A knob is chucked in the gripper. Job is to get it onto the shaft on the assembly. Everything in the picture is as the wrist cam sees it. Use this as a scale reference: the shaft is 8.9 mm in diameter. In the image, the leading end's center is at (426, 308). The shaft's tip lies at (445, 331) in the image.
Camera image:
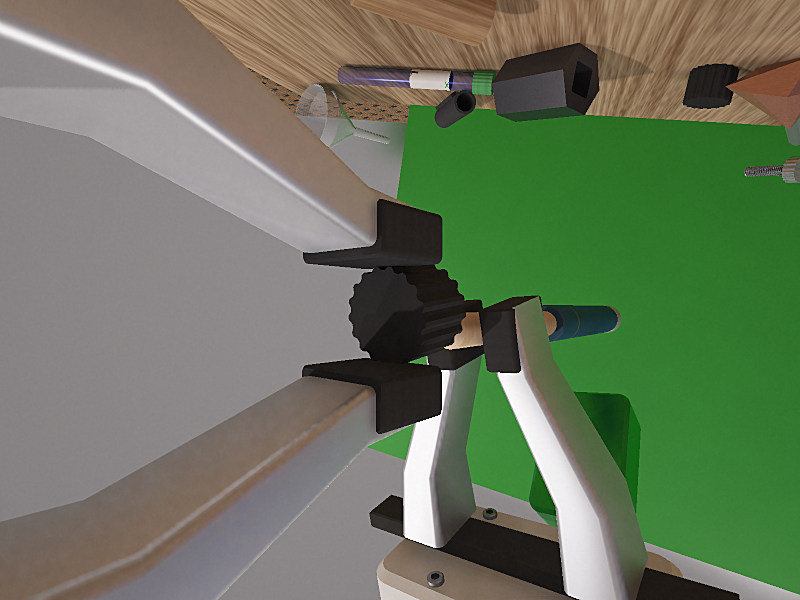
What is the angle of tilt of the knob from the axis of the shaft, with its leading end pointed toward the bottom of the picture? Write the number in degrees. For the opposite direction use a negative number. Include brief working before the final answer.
Leading end at (426, 308)
10 mm back along its center line: (397, 313)
If it were straight, that would be at (397, 308)
The difference has a component of 5.9 px toward the bottom of the picture
At about 5.09 px/mm, that's 5.9 / 5.09 = 1.2 mm
Its rear end leans asin(1.2 / 10) = 7° that way, so its leading end points toward the top of the picture
So: -7
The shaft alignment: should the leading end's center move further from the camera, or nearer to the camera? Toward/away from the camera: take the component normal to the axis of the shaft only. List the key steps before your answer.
Leading end at (426, 308), shaft at (445, 331)
Gap along the axis ≈ 12.8 mm
Pushed straight on, it lands at (458, 307)
Its miss has a component of 13.6 px nearer to the camera
Scale that way ≈ 3.57 px/mm
Offset = 13.6 / 3.57 = 3.8 mm
So: further
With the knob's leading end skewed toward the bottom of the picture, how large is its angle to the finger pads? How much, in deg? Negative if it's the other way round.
-7
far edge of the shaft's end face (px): (436, 331)
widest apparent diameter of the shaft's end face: 22 px
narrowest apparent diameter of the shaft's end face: 19 px
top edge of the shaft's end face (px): (445, 320)
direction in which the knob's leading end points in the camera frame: [0.62, -0.10, 0.78]
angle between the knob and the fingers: 7°
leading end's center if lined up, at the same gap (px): (413, 333)
